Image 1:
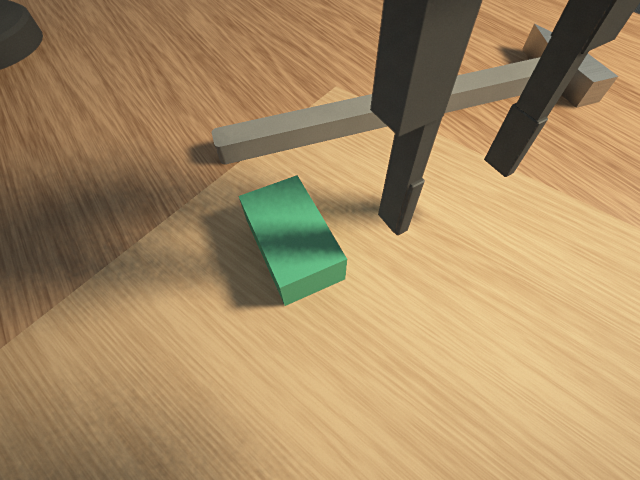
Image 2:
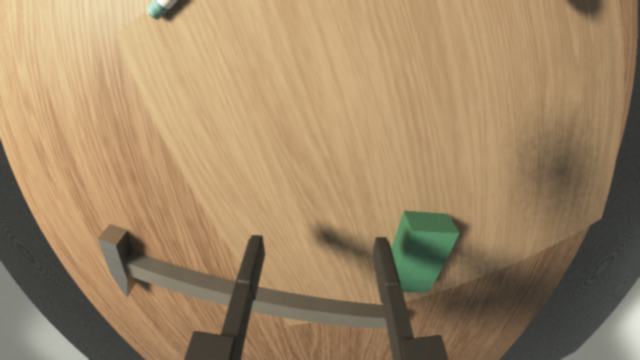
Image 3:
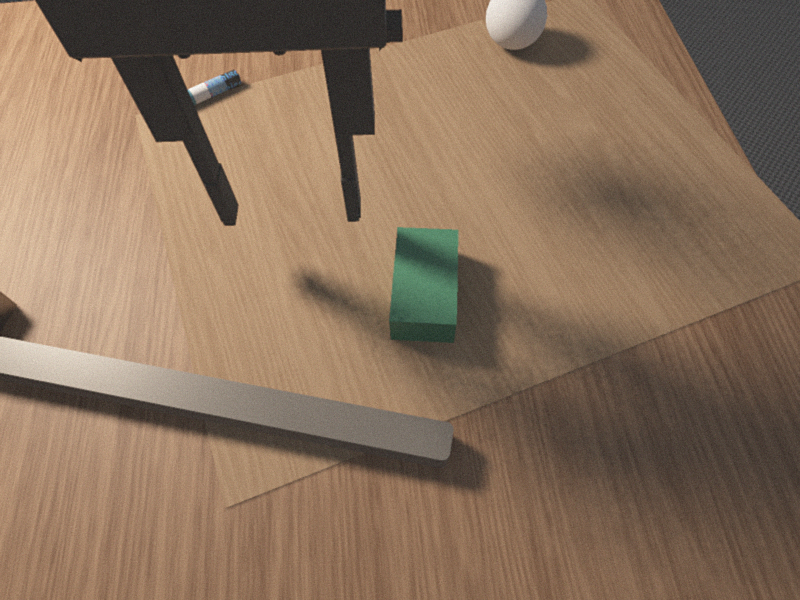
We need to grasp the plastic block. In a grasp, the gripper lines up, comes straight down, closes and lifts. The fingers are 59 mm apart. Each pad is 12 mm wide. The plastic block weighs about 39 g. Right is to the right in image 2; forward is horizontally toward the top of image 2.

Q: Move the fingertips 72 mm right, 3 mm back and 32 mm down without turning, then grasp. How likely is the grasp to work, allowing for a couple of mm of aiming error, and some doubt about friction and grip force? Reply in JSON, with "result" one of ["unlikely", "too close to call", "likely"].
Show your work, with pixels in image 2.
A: Open fingertips: (385, 215) and (464, 213)
Their height above the table: 4 mm
Way in: clear.
The fingers overlap it by 18 mm from their tips.
Width at the pads: 33 mm
Once gripped, the pads press on it head-on.
Weight: about 39 g
Center of mass: (417, 254), 28 mm horizontally from the middle of where it's gripped
The pads can hold that.
Answer: {"result": "likely"}
